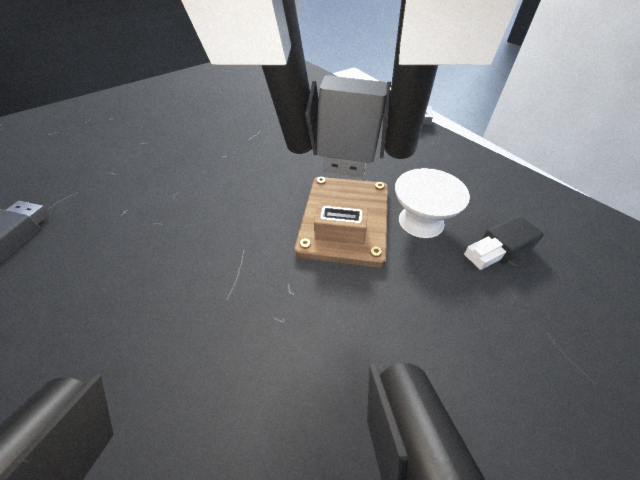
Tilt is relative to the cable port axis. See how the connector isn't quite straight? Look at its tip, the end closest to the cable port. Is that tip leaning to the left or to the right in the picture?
Left
